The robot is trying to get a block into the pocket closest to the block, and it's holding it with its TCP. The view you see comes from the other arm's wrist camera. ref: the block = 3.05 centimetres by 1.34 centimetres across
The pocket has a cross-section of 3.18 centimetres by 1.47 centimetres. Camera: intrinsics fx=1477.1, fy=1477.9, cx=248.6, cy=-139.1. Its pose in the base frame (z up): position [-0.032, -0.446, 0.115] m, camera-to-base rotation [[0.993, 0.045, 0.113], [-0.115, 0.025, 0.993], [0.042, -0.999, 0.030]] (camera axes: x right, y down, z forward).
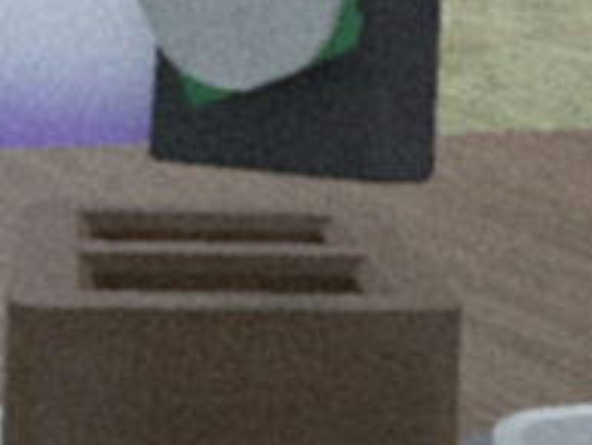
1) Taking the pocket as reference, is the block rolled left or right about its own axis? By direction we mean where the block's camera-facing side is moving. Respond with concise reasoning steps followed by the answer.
Across its bottom, its midline runs from (188, 162) to (396, 183)
Matched to the pocket, that would run from (159, 164) to (412, 180)
So it's rolled about 44° left
Answer: left
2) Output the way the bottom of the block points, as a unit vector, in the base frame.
[-0.04, -0.13, -0.99]
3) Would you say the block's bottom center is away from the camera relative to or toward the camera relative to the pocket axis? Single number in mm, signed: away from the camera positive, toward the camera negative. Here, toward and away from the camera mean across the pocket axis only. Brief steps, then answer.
Bottom at (287, 172), pocket at (230, 272)
Gap along the axis ≈ 12.8 mm
Pushed straight in, it lands at (282, 286)
Its miss has a component of 11.7 px toward the camera
Scale that way ≈ 2.2 px/mm
Offset = 11.7 / 2.2 = 5.3 mm
Answer: -5.3
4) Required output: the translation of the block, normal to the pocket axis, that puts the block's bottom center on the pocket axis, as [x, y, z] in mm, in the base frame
[-5.2, 6.0, 0.0]
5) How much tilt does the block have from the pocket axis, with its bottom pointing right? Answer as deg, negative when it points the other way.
-1
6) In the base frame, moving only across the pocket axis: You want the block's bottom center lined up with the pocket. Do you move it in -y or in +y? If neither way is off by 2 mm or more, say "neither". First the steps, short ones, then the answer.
Move right ≈ -6.0 mm, along [0.99, -0.13, 0.00]
Move away from the camera ≈ 5.3 mm, along [0.13, 0.99, 0.00]
y: -6.0 × -0.13 + 5.3 × 0.99 = 6.0 mm
Answer: +y
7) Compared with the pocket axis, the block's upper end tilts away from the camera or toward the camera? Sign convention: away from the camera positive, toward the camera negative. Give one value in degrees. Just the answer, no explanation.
7
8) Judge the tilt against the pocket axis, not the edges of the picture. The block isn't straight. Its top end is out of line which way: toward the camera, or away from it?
away
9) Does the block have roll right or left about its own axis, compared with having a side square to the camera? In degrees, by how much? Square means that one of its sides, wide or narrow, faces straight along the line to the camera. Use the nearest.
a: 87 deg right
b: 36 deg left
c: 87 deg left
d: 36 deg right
b
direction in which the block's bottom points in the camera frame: [-0.07, 0.99, -0.16]
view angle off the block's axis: 87 deg
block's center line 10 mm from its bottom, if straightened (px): (290, 83)
